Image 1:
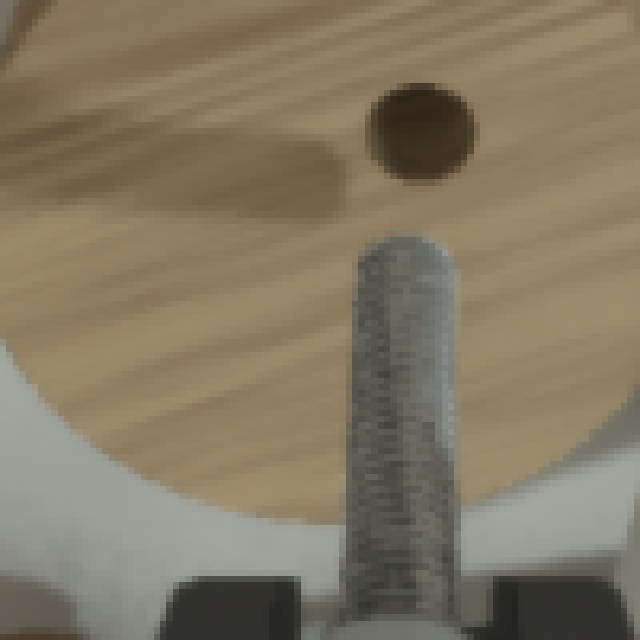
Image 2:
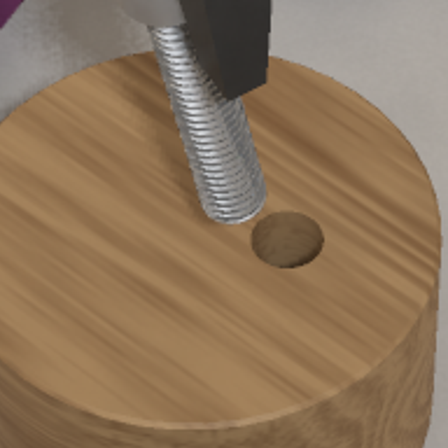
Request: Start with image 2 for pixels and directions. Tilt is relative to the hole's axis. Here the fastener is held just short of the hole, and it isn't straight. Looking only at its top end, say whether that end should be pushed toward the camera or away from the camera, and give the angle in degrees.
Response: Away from the camera, 4°
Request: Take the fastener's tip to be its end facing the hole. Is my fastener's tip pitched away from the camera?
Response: Yes.
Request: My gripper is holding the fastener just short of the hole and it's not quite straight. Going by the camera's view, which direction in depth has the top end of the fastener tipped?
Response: Toward the camera
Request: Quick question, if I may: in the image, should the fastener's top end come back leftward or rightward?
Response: It should come back 9° rightward.
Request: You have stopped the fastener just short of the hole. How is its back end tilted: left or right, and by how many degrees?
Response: Left, 9°
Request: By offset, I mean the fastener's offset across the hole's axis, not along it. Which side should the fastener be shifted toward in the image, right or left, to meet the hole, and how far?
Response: Right, 6 mm
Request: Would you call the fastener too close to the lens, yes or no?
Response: Yes
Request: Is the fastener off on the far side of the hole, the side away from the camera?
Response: No
